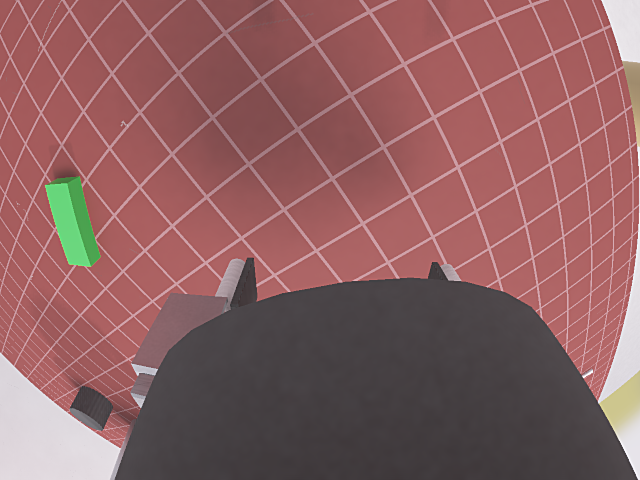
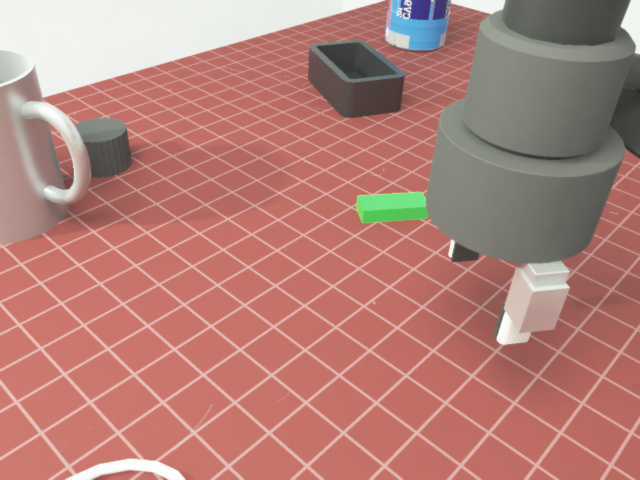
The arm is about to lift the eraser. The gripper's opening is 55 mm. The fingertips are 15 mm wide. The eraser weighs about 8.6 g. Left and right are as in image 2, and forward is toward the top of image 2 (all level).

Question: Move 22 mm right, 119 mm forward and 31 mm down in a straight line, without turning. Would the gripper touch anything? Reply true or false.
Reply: false
